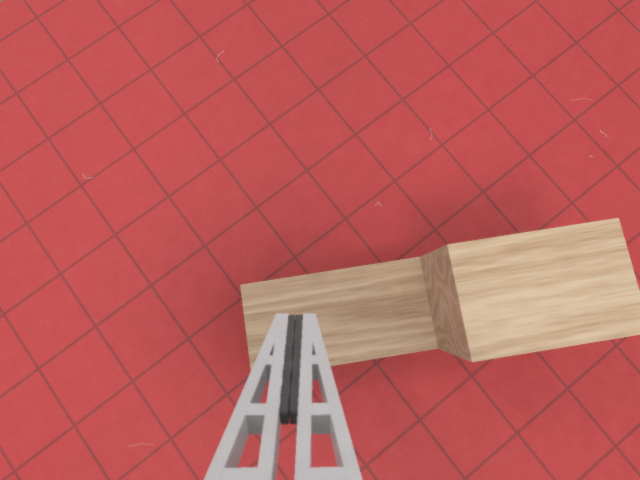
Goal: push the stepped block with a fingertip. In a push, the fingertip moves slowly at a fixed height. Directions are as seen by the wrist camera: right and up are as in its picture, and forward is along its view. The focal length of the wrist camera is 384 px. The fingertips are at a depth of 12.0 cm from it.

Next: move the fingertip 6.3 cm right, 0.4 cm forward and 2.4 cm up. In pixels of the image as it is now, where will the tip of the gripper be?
[493, 243]

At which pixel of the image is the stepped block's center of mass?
[454, 298]

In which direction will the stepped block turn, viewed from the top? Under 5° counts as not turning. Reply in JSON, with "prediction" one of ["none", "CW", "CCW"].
{"prediction": "CW"}

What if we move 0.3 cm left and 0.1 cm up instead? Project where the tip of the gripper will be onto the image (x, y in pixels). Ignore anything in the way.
[285, 317]
